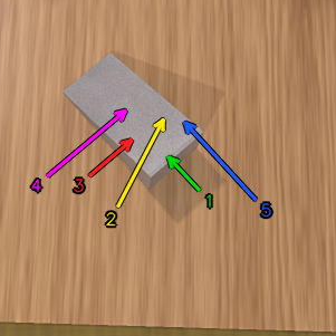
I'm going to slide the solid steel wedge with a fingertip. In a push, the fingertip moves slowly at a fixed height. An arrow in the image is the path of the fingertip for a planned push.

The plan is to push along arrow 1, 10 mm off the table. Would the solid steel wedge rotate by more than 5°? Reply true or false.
false
